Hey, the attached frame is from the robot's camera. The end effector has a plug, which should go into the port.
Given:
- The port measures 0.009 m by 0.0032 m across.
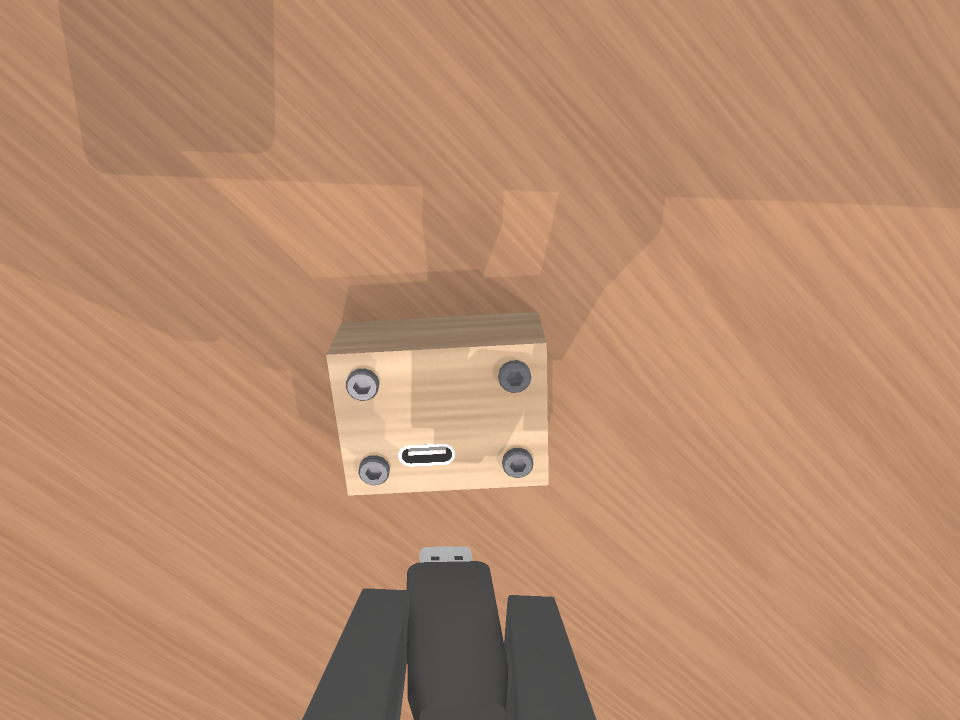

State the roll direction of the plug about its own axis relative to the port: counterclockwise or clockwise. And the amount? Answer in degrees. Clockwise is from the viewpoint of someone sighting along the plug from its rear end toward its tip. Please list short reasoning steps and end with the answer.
Across its tip, its midline runs from [419, 552] to [470, 551]
Matched to the port, that would run from [419, 555] to [470, 549]
So it's rolled about 6° clockwise
Final answer: 6° clockwise
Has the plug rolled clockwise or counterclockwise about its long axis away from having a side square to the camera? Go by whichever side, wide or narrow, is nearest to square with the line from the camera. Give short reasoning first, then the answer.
Across its tip, its midline runs from [419, 552] to [470, 551]
Square to the camera, that would run from [419, 555] to [470, 549]
So it's rolled about 7° clockwise
Final answer: clockwise
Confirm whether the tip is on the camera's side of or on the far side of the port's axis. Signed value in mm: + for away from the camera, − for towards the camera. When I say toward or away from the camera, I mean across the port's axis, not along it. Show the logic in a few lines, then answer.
Tip at [445, 552], port at [426, 455]
Gap along the axis ≈ 16.5 mm
Pushed straight in, it lands at [448, 492]
Its miss has a component of 36.2 px away from the camera
Scale that way ≈ 4.71 px/mm
Offset = 36.2 / 4.71 = 7.7 mm
Final answer: 7.7
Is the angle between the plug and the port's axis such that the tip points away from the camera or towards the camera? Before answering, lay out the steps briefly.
Tip at [445, 552]
30 mm back along its center line: [460, 702]
If it were straight, that would be at [437, 714]
The difference has a component of 12.1 px towards the camera
At about 5.88 px/mm, that's 12.1 / 5.88 = 2.1 mm
Its rear end leans asin(2.1 / 30) = 4° that way, so its tip points away from the camera
Final answer: away
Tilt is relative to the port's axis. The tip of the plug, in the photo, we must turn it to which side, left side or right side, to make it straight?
right
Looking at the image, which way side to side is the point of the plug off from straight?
Left
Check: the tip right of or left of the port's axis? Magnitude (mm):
4.4 mm right
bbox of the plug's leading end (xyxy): [419, 545, 470, 559]
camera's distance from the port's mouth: 12.5 cm
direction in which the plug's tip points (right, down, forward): [-0.11, -0.35, 0.93]
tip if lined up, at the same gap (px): [420, 511]
